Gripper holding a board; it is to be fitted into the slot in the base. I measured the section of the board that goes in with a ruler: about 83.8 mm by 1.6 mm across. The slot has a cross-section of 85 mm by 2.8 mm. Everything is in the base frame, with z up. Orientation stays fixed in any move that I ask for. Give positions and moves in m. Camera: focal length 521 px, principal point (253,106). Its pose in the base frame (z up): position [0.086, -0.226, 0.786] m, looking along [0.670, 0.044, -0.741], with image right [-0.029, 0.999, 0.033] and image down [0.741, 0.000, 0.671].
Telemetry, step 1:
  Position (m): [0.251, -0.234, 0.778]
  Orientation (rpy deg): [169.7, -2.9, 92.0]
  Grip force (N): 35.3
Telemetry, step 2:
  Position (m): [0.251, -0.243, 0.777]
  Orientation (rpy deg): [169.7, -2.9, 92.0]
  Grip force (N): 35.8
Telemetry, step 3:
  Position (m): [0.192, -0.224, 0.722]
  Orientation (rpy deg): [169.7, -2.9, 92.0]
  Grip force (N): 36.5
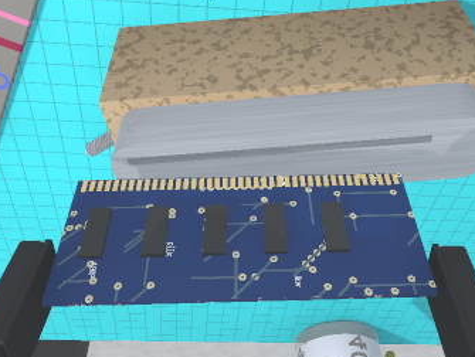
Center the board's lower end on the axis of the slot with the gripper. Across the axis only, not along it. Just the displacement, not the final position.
[0.001, 0.011, 0.000]

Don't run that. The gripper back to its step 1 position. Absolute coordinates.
[0.251, -0.234, 0.778]

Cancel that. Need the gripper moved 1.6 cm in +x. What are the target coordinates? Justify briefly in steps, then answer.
Now at [0.192, -0.224, 0.722]
Move by [0.016, 0.000, 0.000]
x: 0.192 + 0.016 = 0.208
y: -0.224 + 0.000 = -0.224
z: 0.722 + 0.000 = 0.722
Final answer: [0.208, -0.224, 0.722]
